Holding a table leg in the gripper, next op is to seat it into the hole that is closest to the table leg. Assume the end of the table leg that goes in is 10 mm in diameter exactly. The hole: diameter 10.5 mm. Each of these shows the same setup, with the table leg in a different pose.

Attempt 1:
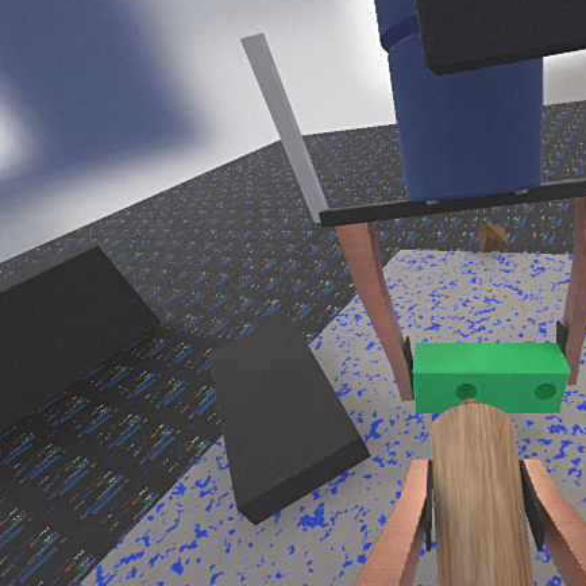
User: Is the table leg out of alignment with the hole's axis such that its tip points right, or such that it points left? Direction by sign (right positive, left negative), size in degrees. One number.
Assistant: 0

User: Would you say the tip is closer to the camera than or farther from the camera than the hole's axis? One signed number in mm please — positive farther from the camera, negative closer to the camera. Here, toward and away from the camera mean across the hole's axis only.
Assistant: -6.8
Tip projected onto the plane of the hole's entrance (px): (467, 380)

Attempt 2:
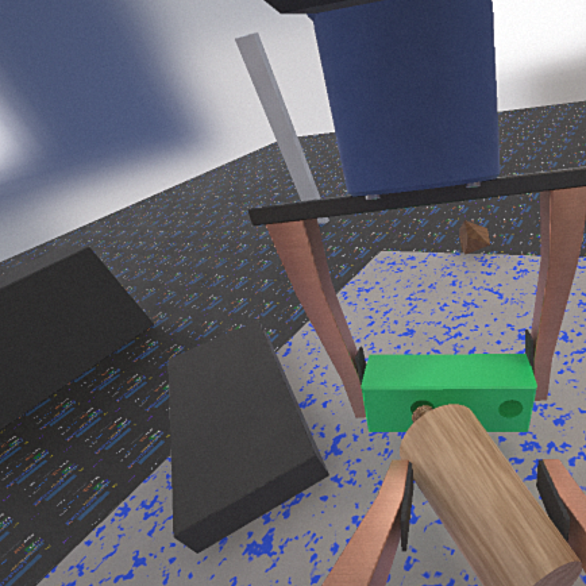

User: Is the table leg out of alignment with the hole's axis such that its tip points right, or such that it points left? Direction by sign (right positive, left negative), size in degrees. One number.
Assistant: -27

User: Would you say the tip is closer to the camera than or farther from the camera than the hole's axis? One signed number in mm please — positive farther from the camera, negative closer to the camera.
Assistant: 0.1
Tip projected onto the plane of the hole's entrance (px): (422, 409)

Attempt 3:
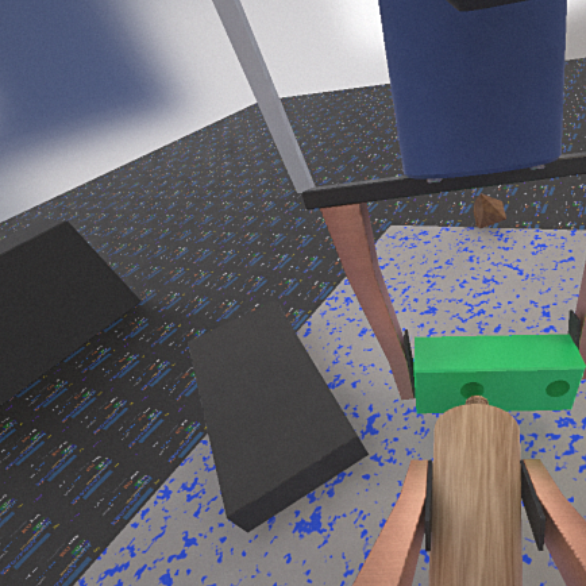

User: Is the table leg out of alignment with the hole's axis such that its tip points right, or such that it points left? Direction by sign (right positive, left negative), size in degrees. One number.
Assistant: 6

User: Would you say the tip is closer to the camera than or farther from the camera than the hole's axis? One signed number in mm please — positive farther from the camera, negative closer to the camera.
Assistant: 0.8
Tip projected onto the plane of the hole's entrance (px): (475, 391)

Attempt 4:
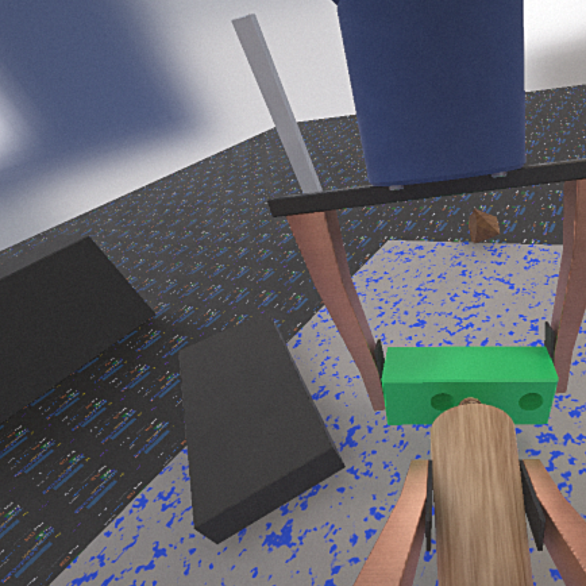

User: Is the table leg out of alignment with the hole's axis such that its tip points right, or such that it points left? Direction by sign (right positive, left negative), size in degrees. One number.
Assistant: 0

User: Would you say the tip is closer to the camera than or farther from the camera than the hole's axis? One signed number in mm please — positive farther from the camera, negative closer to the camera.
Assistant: 1.8
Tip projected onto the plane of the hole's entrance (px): (470, 404)
